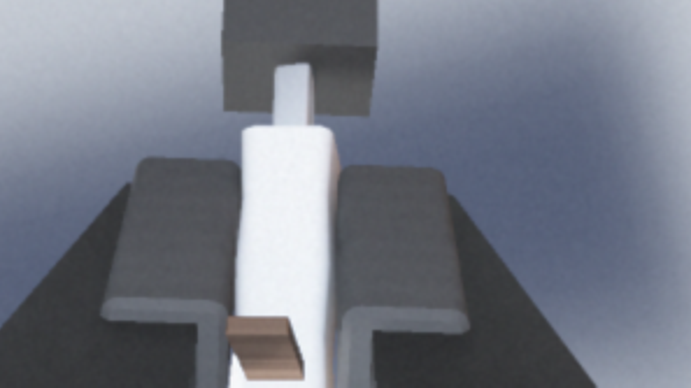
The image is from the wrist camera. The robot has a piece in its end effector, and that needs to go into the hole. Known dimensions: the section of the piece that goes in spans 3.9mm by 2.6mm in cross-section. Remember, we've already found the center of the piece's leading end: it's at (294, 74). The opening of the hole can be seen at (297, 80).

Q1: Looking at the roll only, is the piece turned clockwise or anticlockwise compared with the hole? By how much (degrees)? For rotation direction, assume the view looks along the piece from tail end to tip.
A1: anticlockwise, 7°

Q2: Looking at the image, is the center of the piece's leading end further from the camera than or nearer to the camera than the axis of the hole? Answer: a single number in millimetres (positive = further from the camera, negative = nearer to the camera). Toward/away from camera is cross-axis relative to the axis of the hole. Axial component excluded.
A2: -3
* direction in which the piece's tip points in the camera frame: [0.03, -0.82, 0.57]
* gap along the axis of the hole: 1 mm
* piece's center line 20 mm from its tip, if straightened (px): (284, 359)
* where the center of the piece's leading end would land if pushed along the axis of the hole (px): (295, 63)
